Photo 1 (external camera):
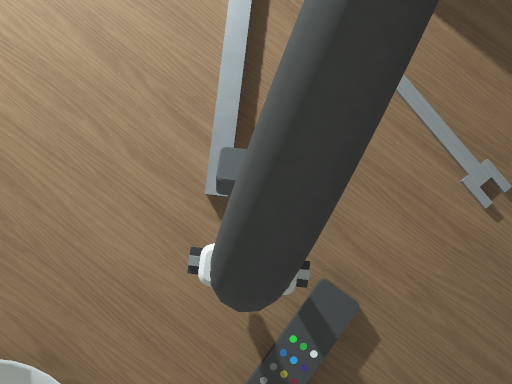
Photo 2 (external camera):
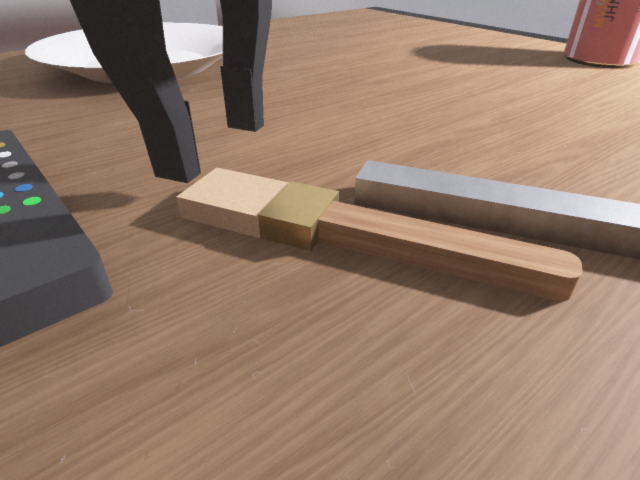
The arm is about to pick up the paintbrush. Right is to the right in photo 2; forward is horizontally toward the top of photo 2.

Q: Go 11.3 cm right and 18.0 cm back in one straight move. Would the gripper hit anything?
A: No.
